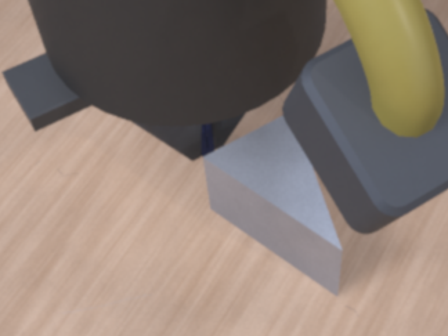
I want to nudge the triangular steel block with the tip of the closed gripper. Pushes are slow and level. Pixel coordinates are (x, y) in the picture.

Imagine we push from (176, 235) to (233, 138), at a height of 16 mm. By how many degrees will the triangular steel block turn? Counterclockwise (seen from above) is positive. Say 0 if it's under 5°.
-55
